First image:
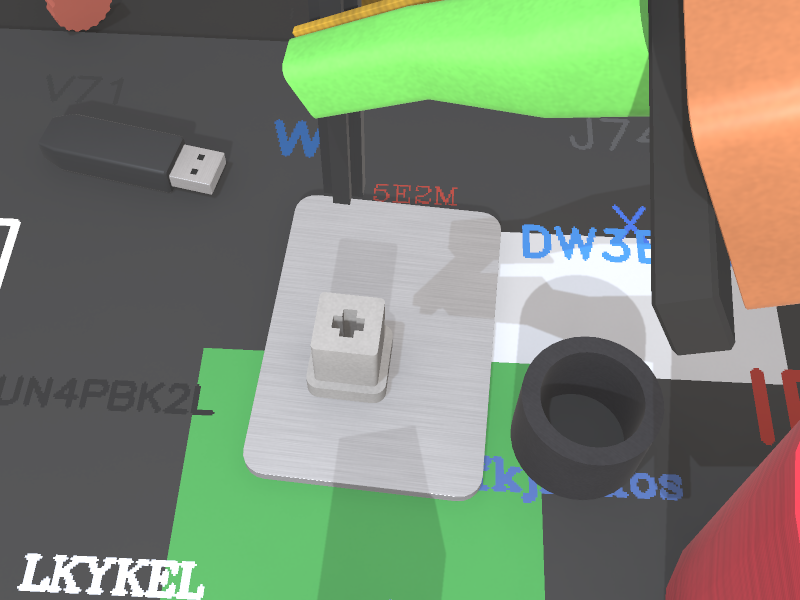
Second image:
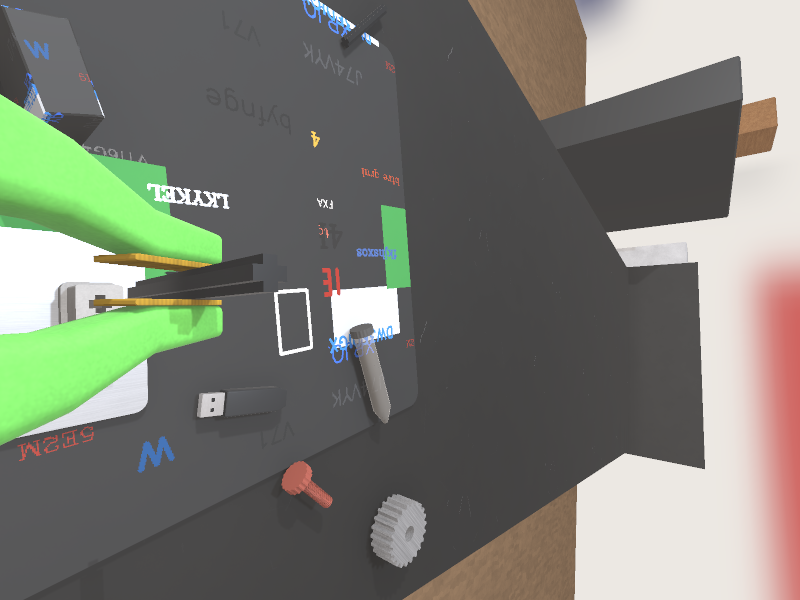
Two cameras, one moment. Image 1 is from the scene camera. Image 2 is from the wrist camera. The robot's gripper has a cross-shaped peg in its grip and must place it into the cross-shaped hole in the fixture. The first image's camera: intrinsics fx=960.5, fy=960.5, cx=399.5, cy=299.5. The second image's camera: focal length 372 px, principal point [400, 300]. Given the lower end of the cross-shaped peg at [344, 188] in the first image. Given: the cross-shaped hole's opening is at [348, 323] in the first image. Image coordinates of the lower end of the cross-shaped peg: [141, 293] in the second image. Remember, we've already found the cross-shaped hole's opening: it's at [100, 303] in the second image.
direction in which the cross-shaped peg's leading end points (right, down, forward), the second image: [-0.77, 0.04, 0.63]
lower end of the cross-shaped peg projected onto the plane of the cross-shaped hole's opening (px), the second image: [96, 298]
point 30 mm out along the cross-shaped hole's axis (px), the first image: [344, 249]
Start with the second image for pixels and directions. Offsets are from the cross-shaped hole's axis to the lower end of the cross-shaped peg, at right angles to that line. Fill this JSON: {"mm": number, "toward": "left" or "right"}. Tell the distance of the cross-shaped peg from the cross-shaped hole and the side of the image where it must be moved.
{"mm": 1.2, "toward": "right"}
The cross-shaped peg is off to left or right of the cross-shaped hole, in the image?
Left
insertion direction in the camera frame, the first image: [-0.02, 0.52, 0.85]
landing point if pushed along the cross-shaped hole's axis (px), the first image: [351, 331]
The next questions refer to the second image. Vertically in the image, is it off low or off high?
High
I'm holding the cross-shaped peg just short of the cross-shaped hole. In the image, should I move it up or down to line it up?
down
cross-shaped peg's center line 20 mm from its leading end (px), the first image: [340, 113]
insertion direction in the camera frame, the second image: [-0.78, 0.03, 0.63]
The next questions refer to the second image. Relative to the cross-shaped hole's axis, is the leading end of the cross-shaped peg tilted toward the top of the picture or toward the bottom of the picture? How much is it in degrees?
1° down
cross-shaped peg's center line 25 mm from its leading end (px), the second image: [172, 288]
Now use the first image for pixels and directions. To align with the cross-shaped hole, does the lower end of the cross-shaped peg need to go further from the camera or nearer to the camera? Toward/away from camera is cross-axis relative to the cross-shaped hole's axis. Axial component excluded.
further
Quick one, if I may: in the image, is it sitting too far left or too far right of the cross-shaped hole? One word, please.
right
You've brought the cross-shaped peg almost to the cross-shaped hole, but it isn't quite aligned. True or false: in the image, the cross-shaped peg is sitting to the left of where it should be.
False
